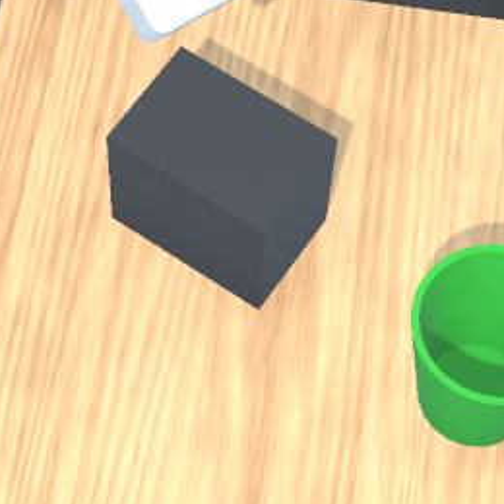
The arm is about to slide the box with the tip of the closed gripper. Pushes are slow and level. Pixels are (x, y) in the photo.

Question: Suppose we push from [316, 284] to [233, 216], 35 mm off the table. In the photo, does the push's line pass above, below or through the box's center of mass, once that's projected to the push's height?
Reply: Below it

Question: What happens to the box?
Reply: It slides, and turns clockwise by about 20° (seen from above).
